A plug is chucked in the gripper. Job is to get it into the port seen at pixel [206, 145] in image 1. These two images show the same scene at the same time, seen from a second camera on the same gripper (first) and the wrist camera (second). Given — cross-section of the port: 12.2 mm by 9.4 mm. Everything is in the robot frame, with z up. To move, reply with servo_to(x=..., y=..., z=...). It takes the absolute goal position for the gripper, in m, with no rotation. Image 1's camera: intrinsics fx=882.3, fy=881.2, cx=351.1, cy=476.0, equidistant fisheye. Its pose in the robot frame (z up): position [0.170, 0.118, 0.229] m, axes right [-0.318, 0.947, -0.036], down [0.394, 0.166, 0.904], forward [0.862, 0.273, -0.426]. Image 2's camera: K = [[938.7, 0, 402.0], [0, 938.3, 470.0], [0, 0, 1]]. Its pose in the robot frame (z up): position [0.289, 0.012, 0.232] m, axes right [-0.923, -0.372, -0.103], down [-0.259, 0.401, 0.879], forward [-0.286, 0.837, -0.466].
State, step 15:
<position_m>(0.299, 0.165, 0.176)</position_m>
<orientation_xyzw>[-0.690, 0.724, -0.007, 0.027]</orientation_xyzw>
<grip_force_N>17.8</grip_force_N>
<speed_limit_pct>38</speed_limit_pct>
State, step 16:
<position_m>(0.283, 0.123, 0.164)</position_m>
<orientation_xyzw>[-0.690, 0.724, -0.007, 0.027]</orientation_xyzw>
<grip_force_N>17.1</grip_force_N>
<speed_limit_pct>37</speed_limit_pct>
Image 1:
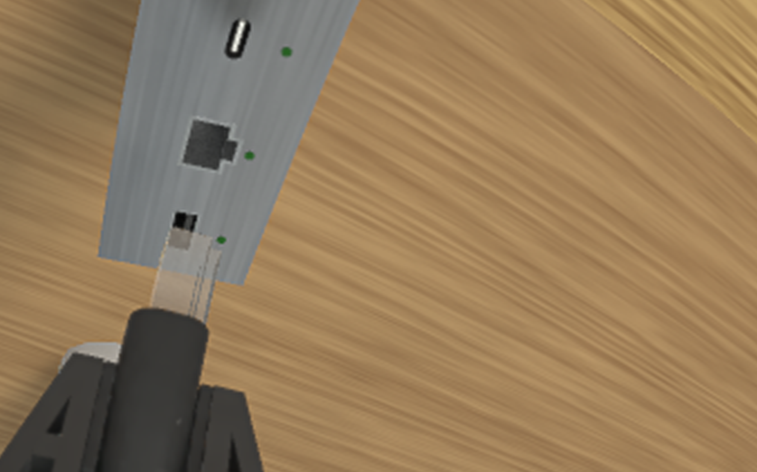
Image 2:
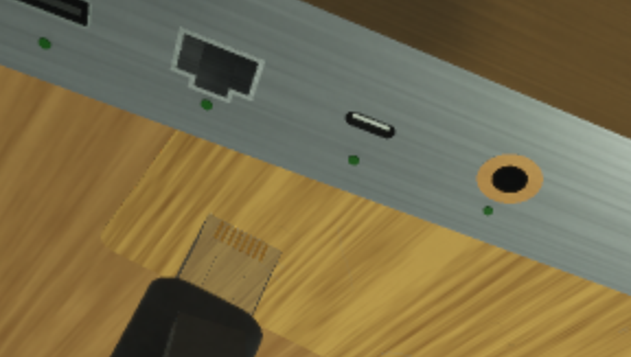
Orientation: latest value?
[-0.690, 0.724, -0.007, 0.027]

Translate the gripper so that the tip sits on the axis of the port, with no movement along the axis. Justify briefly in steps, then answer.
Now at (0.283, 0.123, 0.164)
Move by (0.010, 0.001, 0.000)
x: 0.283 + 0.010 = 0.293
y: 0.123 + 0.001 = 0.124
z: 0.164 + 0.000 = 0.164
So: servo_to(x=0.293, y=0.124, z=0.164)

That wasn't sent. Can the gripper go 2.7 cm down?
servo_to(x=0.283, y=0.123, z=0.137)

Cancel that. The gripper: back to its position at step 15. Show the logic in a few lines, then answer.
Now at (0.283, 0.123, 0.164)
Move by (0.016, 0.042, 0.012)
x: 0.283 + 0.016 = 0.299
y: 0.123 + 0.042 = 0.165
z: 0.164 + 0.012 = 0.176
So: servo_to(x=0.299, y=0.165, z=0.176)
